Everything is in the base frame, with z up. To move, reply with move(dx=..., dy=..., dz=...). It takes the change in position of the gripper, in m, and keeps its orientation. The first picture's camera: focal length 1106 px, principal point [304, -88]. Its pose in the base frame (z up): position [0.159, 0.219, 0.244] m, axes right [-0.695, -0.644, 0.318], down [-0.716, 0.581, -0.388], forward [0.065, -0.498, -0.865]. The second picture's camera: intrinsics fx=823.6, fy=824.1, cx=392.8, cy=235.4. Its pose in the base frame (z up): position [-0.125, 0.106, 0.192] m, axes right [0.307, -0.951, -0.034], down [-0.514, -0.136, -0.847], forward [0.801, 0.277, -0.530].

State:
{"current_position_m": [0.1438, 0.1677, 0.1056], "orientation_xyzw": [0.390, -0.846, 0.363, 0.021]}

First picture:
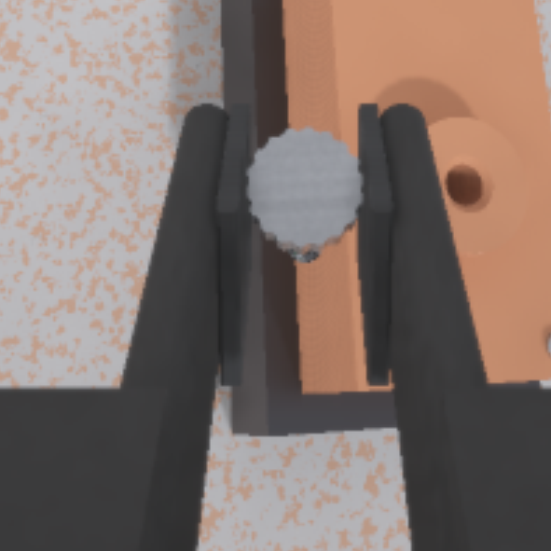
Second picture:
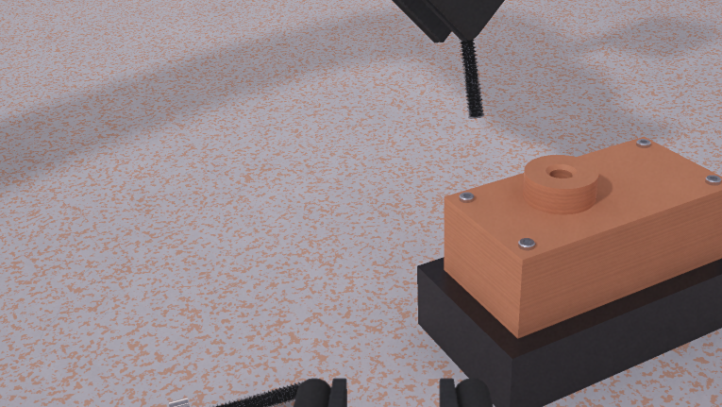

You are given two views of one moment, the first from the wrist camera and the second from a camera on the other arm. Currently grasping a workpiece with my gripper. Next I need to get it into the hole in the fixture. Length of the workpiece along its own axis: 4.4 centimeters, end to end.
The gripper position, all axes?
[0.1438, 0.1677, 0.1056]

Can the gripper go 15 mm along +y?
move(dx=0.0000, dy=0.0150, dz=0.0000)

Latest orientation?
[0.390, -0.846, 0.363, 0.021]
